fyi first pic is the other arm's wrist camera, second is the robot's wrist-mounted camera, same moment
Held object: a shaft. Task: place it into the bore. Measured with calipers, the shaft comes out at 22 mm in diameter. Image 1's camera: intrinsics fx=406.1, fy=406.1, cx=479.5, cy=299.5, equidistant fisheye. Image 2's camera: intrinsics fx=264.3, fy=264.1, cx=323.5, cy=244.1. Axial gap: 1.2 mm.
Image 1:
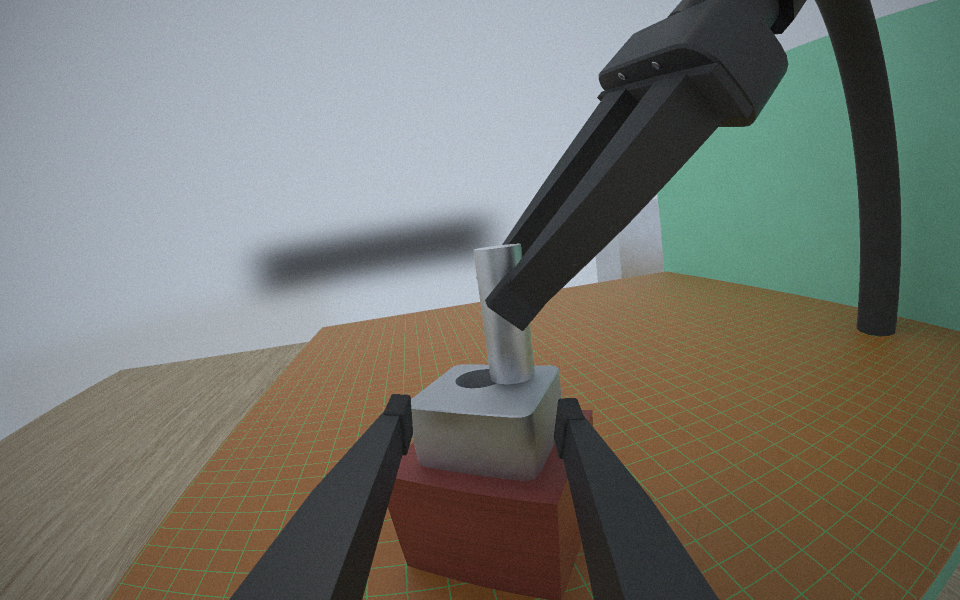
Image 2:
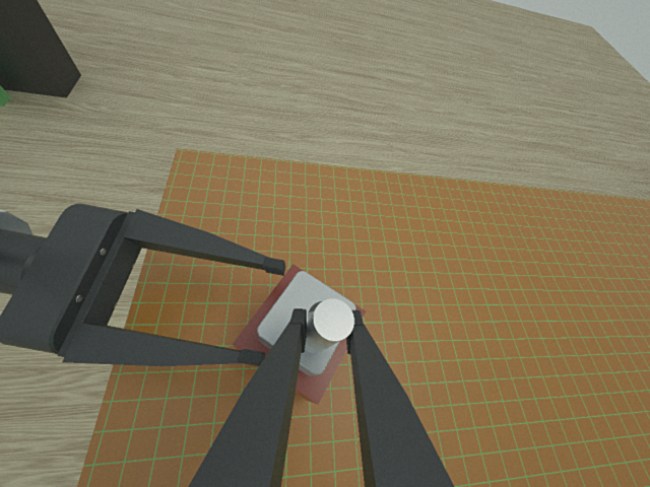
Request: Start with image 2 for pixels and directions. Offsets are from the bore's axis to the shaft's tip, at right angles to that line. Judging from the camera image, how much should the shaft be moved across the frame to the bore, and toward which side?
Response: 6.9 mm toward the right
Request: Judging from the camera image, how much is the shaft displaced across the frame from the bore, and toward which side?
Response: 6.9 mm toward the left
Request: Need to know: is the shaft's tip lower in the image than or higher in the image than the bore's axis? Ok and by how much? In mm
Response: 15.4 mm lower
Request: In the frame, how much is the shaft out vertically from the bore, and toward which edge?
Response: 15.4 mm, toward the bottom edge
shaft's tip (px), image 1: (512, 375)
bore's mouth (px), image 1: (480, 378)
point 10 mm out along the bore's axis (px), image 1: (477, 359)
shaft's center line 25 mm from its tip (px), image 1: (506, 326)
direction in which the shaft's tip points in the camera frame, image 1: [0.13, 0.98, 0.18]
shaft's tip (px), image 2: (314, 337)
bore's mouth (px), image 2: (323, 317)
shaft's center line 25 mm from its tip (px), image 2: (321, 331)
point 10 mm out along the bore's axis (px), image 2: (326, 314)
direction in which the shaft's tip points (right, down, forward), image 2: [-0.19, 0.46, 0.87]
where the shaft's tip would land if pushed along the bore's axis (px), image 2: (314, 337)
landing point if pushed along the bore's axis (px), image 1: (512, 377)
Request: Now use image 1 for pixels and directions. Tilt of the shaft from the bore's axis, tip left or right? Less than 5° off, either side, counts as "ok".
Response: ok
